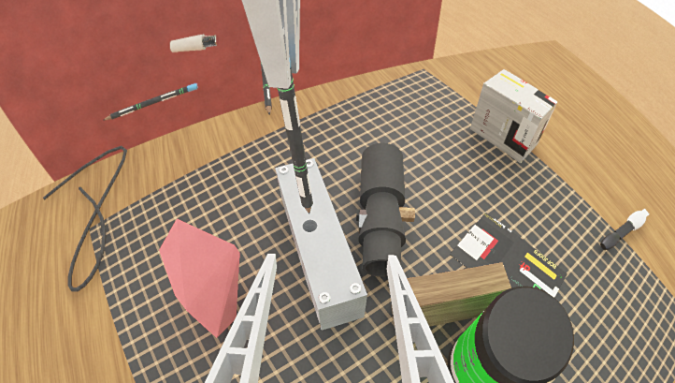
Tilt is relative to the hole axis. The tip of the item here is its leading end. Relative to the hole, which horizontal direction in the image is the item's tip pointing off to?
Right

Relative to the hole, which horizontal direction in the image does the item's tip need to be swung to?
Left

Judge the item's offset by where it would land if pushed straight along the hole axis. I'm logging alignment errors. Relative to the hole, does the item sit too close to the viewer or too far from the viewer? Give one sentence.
It sits too far from the viewer.

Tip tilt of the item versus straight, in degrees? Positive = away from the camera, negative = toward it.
+3°

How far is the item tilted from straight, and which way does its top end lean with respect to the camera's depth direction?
3 degrees, top end toward the camera
